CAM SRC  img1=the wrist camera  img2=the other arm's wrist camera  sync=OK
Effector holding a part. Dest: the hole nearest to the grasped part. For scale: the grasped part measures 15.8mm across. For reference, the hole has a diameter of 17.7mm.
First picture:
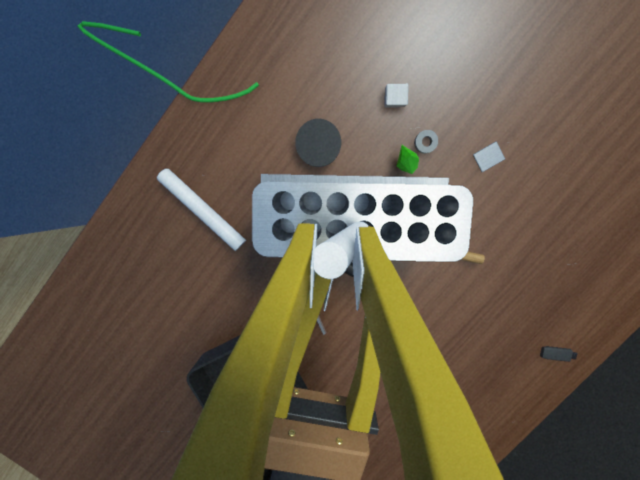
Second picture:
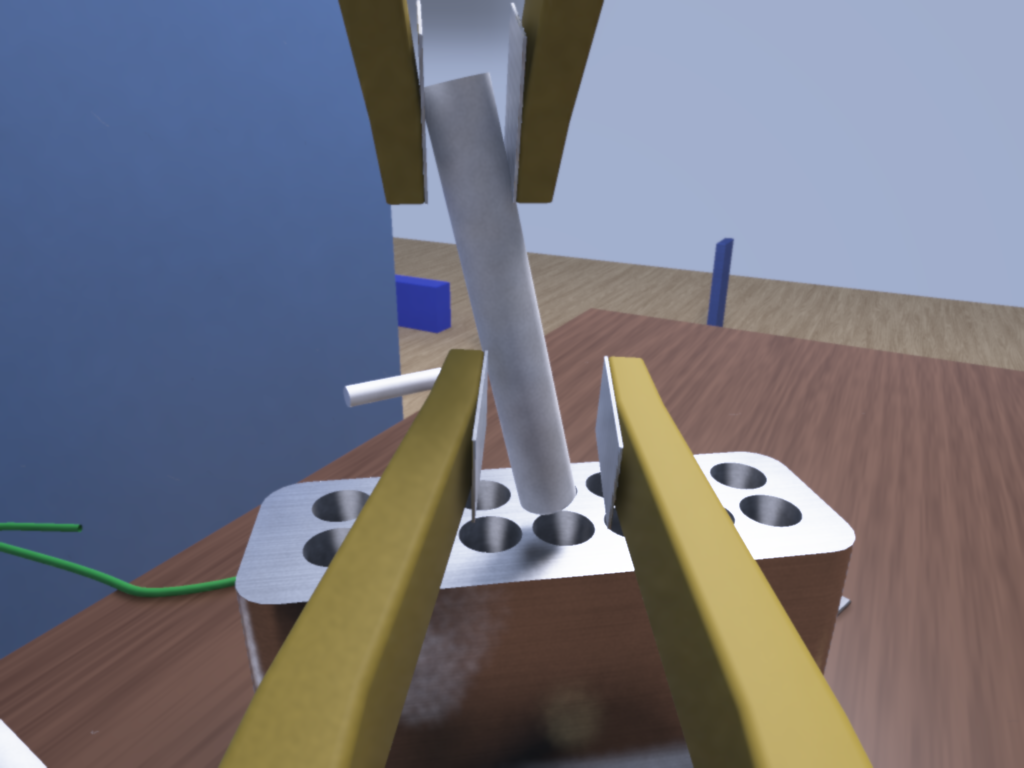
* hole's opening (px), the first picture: (364, 231)
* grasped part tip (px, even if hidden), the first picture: (359, 232)
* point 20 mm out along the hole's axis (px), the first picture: (367, 235)
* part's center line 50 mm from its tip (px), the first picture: (349, 241)
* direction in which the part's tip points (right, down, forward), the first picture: [0.23, -0.13, 0.96]
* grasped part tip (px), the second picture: (548, 499)
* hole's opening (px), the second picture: (563, 527)
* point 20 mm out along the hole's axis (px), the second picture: (566, 464)
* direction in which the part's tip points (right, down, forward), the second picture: [0.21, 0.90, 0.39]
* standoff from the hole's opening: 9.2 mm
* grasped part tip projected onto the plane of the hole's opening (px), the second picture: (547, 527)
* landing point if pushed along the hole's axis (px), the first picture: (358, 230)
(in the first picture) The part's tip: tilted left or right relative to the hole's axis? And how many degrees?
right, 12°
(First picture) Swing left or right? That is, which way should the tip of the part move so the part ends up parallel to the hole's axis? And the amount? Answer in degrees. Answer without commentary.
left, 12°
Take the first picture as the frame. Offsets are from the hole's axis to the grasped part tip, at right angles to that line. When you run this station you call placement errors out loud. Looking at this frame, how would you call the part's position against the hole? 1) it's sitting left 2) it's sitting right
1
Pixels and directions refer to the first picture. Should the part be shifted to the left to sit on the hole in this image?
No
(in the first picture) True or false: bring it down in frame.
True
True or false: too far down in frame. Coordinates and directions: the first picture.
False
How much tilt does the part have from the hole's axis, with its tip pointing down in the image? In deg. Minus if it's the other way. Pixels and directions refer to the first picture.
1
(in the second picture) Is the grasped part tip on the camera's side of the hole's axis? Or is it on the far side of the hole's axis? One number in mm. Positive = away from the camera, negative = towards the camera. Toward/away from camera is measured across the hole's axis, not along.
-0.4
